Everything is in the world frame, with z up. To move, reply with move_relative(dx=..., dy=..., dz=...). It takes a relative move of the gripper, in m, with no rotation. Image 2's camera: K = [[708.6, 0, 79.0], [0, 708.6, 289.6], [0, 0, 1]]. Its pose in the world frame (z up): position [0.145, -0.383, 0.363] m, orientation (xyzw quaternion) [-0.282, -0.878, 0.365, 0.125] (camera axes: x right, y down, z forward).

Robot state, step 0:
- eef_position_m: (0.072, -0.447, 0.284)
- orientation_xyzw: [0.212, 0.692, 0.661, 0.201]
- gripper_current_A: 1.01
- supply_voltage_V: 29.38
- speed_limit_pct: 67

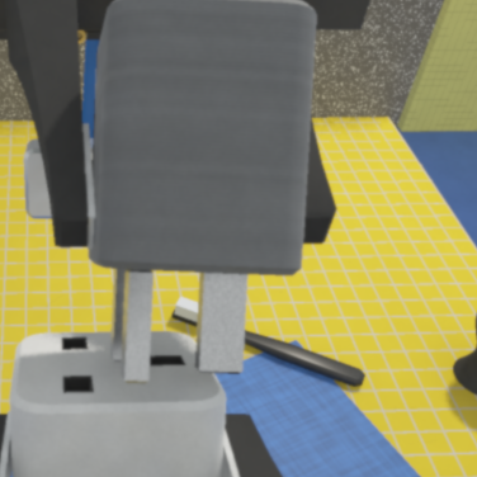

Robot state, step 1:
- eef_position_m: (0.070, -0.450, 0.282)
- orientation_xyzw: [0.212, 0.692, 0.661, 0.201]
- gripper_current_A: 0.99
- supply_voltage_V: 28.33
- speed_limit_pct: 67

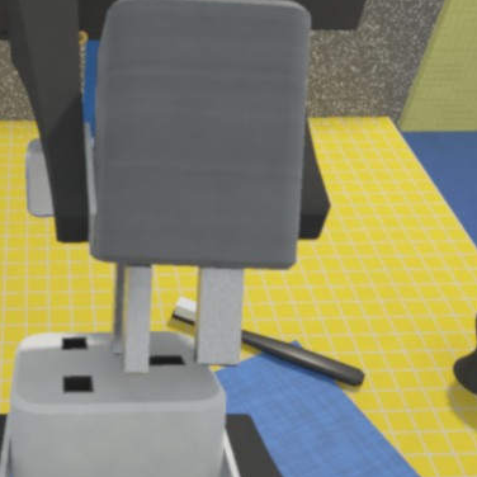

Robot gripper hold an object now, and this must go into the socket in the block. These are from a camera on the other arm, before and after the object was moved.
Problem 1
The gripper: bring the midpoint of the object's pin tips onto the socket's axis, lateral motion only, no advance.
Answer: move_relative(dx=0.004, dy=-0.011, dz=-0.004)

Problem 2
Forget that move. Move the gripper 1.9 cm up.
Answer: move_relative(dx=0.000, dy=0.000, dz=0.019)

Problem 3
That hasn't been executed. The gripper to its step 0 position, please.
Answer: move_relative(dx=0.002, dy=0.003, dz=0.002)
